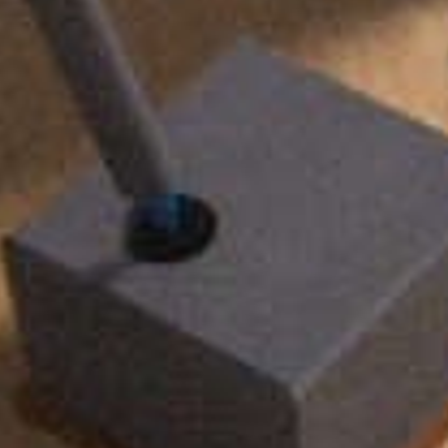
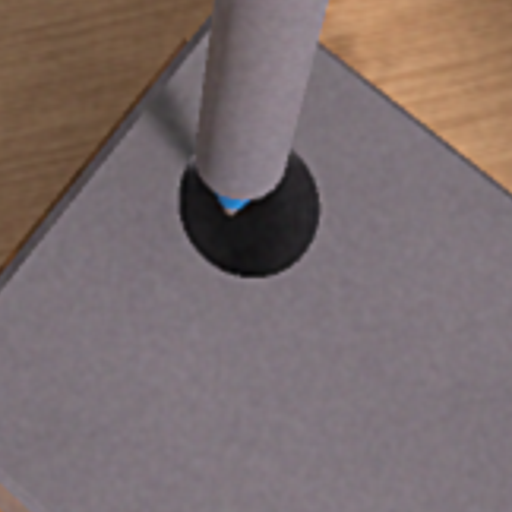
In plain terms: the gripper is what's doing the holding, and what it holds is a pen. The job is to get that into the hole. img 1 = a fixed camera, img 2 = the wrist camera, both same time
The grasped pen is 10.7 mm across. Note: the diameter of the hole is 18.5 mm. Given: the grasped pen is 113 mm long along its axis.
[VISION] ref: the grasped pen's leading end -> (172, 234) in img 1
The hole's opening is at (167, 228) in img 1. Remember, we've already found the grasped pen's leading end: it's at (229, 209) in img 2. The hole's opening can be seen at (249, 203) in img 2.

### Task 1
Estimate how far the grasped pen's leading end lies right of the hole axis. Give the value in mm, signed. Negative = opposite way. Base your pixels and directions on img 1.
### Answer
1
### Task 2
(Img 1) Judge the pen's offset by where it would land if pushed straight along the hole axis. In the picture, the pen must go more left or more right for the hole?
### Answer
More left
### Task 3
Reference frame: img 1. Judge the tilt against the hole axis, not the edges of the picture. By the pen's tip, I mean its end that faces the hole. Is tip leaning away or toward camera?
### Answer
away
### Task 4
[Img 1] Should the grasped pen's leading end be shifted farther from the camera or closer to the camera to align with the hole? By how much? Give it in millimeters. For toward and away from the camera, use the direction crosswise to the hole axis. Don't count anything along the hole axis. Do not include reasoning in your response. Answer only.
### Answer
Farther, 3 mm
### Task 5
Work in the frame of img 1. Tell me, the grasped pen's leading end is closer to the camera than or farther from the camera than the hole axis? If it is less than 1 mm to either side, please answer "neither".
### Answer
Closer
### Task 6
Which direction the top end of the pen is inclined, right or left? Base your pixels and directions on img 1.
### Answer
It is inclined to the left.
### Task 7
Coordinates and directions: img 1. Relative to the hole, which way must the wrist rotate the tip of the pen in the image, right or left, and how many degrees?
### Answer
Left, 10 degrees
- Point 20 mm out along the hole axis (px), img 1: (155, 150)
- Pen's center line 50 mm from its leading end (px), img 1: (90, 59)
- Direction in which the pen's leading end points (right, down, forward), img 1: [0.10, 0.60, 0.80]
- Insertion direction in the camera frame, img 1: [-0.05, 0.70, 0.71]
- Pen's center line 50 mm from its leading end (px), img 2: (264, 28)
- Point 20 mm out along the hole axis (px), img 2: (285, 168)
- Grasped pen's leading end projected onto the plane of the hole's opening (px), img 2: (228, 211)
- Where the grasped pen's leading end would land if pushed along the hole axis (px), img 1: (173, 239)
